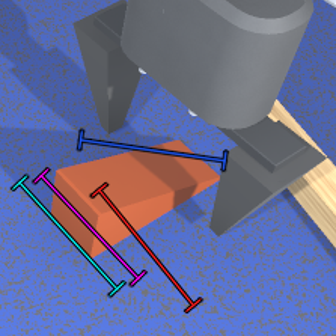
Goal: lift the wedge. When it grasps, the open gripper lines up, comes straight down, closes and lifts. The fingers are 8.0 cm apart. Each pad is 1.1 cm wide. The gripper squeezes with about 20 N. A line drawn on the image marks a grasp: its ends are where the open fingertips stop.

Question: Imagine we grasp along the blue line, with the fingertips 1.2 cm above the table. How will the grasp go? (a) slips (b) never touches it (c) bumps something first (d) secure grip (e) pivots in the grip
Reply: a
